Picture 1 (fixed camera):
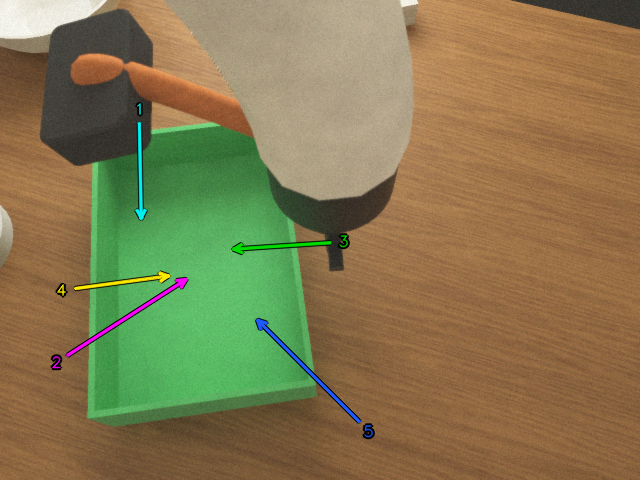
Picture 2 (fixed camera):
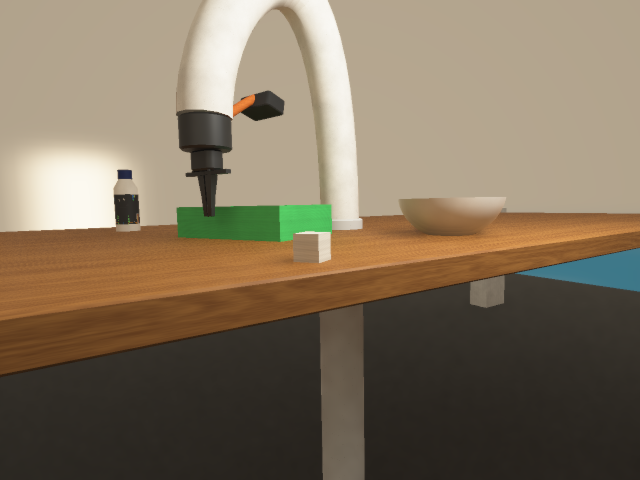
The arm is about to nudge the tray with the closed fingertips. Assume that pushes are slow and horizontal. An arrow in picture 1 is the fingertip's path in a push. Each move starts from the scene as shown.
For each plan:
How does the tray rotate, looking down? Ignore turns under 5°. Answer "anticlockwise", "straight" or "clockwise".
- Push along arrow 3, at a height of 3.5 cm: straight
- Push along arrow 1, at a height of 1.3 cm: anticlockwise
